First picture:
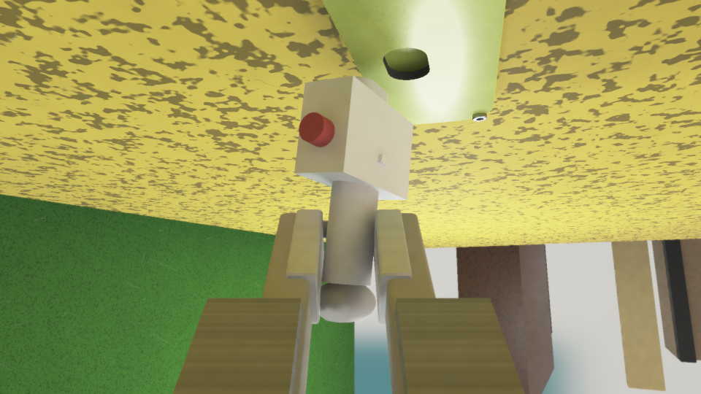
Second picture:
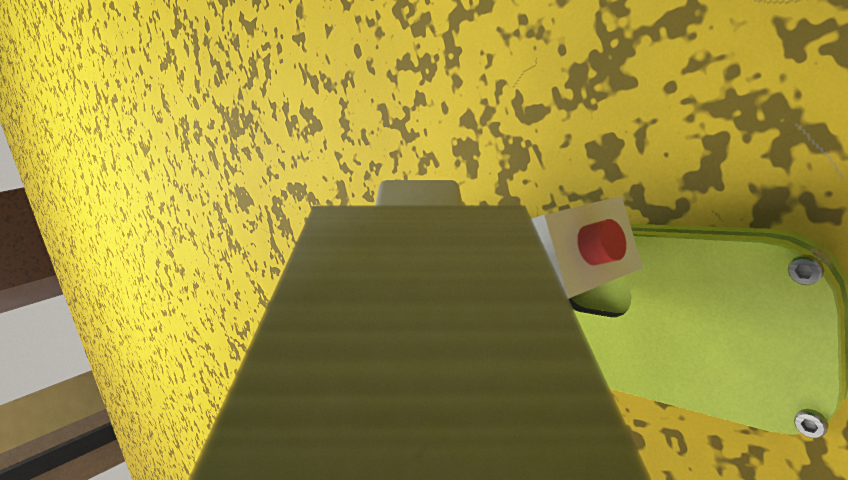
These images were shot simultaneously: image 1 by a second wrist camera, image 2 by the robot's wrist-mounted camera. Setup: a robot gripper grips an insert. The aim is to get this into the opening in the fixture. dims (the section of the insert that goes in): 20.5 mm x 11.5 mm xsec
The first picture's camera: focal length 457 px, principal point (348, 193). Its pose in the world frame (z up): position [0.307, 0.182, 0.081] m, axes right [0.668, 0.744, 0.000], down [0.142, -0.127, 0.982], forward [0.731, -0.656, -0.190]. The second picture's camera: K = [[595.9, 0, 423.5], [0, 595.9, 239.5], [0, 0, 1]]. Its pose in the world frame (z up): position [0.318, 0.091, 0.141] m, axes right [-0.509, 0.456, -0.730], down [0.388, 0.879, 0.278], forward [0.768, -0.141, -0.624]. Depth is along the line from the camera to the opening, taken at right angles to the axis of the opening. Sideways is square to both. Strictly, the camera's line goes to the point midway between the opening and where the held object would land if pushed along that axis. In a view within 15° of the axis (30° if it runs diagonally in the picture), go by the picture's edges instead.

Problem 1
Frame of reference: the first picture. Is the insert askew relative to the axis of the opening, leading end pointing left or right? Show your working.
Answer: Leading end at (365, 88)
50 mm back along its center line: (351, 234)
If it were straight, that would be at (367, 234)
The difference has a component of 15.3 px left
At about 3.1 px/mm, that's 15.3 / 3.1 = 4.9 mm
Its tail end leans asin(4.9 / 50) = 6° that way, so its leading end points right
Answer: right
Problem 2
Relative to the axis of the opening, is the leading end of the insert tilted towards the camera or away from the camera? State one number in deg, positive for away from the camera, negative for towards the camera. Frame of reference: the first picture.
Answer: -1
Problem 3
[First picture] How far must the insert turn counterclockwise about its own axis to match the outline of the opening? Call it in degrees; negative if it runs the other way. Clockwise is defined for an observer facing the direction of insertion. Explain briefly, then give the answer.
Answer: Across its leading end, its midline runs from (352, 90) to (380, 86)
Matched to the opening, that would run from (350, 88) to (381, 88)
So it's rolled about 15° counterclockwise
Answer: -15
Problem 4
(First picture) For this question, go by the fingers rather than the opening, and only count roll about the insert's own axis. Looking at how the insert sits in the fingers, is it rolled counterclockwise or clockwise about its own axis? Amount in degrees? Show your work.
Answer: Across its leading end, its midline runs from (352, 90) to (380, 86)
Square in the fingers, that would run from (349, 86) to (381, 89)
So it's rolled about 30° counterclockwise
Answer: 30° counterclockwise
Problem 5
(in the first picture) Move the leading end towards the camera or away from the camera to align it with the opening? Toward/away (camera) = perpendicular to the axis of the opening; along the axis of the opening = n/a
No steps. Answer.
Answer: towards
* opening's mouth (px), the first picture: (406, 65)
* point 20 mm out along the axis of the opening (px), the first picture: (408, 122)
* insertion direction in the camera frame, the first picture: [0.00, -0.98, 0.19]
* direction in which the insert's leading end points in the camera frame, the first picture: [0.10, -0.98, 0.16]
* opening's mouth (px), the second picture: (591, 290)
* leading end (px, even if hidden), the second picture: (569, 246)
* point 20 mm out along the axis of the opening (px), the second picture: (548, 316)
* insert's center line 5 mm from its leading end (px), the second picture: (558, 250)
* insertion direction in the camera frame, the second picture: [0.73, -0.28, 0.62]
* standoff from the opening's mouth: 6.2 mm
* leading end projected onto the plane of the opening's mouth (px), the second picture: (583, 240)
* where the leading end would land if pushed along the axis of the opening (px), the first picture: (365, 71)
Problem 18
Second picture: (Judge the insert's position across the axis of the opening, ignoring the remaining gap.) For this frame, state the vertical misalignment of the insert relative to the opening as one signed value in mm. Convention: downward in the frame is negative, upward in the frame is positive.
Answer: +13.0 mm
